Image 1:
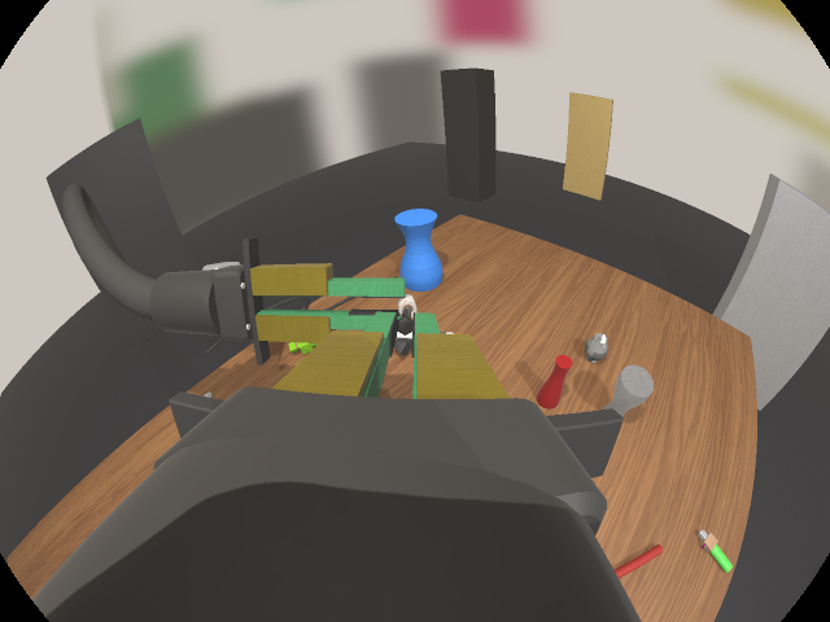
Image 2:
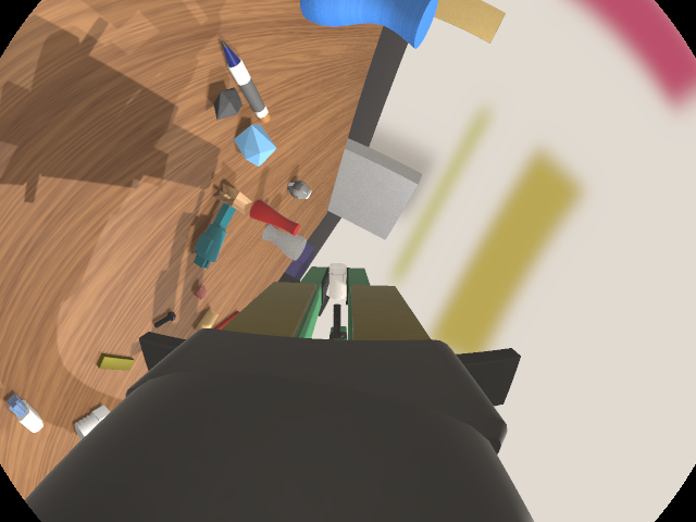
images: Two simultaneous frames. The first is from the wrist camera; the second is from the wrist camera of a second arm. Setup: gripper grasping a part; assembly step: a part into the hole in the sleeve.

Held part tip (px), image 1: (406, 312)
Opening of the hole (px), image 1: (408, 310)
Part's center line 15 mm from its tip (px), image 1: (405, 319)
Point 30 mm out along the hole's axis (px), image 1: (411, 324)
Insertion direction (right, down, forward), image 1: [-0.08, -0.28, 0.96]
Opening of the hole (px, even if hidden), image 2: (337, 296)
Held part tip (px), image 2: (337, 305)
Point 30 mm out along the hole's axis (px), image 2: (336, 331)
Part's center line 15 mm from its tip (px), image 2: (336, 323)
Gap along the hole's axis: 6.6 mm
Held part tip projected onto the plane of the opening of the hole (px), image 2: (337, 296)
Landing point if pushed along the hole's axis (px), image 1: (406, 310)
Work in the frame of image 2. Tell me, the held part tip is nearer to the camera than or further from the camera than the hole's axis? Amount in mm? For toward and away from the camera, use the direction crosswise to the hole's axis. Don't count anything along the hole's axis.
1.3 mm nearer
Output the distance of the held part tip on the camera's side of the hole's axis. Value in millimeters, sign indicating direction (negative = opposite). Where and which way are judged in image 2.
1.3
